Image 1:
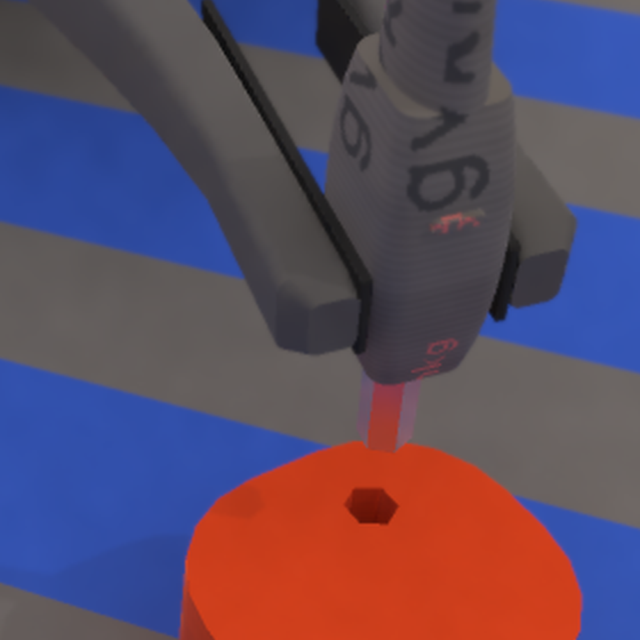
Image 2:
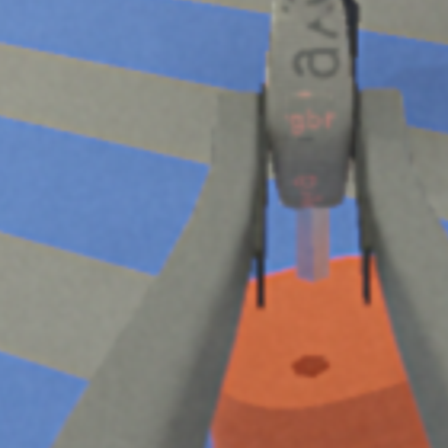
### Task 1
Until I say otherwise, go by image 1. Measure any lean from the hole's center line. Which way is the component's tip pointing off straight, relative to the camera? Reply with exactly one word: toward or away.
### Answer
away
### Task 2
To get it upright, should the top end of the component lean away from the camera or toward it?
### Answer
away
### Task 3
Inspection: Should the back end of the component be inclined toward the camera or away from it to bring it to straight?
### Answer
The back end should be inclined 4° away from the camera.
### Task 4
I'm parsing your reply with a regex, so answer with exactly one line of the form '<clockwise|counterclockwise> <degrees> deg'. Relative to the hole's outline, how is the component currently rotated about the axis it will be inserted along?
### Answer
clockwise 15 deg
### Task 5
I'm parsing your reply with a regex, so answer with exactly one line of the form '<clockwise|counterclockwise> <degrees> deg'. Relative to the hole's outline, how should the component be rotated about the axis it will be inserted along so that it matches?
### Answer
counterclockwise 15 deg
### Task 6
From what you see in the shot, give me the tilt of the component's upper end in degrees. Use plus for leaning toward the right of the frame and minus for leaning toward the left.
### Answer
-4°
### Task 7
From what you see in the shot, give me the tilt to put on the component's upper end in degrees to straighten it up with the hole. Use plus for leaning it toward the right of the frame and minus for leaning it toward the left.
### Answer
4°
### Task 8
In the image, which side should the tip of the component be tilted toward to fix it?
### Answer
Left
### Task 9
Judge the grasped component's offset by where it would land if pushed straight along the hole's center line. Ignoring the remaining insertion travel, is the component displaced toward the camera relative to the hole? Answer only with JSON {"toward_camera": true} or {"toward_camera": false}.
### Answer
{"toward_camera": true}
